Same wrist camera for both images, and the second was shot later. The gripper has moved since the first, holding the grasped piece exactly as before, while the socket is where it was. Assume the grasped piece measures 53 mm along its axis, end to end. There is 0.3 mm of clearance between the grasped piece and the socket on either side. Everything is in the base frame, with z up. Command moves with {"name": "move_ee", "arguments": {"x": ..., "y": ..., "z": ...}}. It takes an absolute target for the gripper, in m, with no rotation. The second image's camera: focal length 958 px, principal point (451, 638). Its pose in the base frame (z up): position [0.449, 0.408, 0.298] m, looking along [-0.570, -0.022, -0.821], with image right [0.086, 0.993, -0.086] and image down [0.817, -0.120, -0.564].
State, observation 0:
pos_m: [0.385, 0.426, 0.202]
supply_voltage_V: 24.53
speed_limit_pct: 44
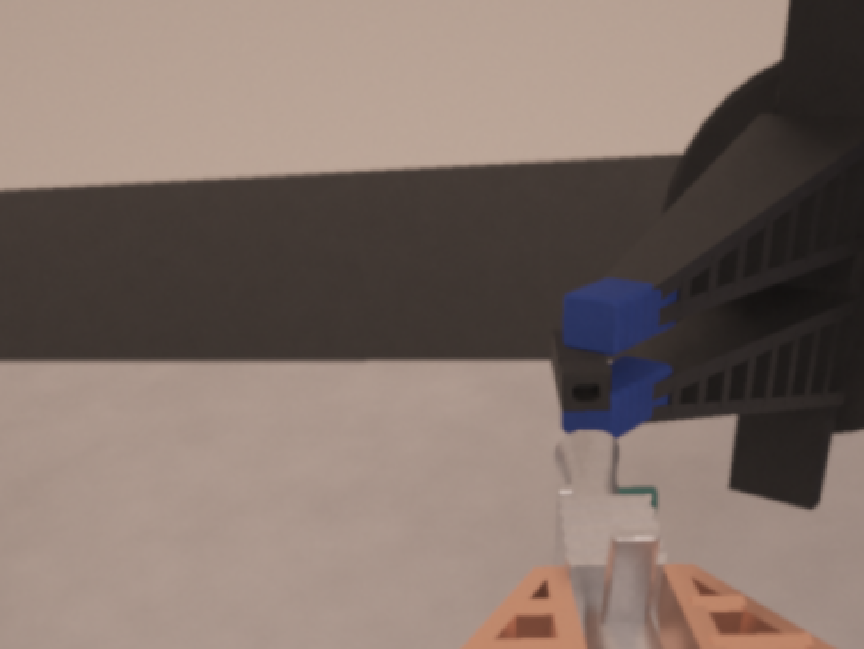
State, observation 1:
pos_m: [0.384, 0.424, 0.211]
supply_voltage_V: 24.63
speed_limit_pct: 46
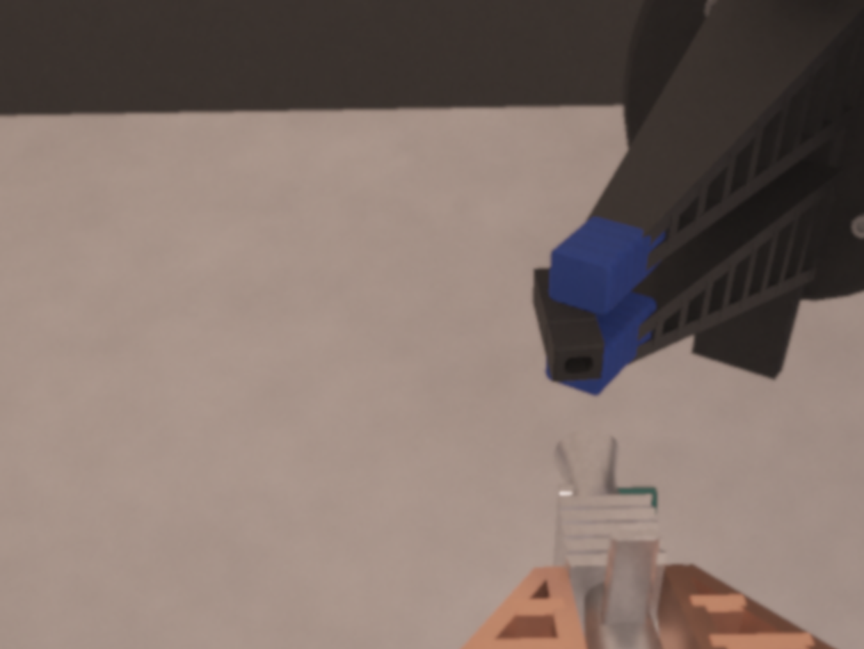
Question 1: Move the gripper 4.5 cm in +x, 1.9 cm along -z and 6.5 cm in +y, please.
{"name": "move_ee", "arguments": {"x": 0.429, "y": 0.489, "z": 0.192}}
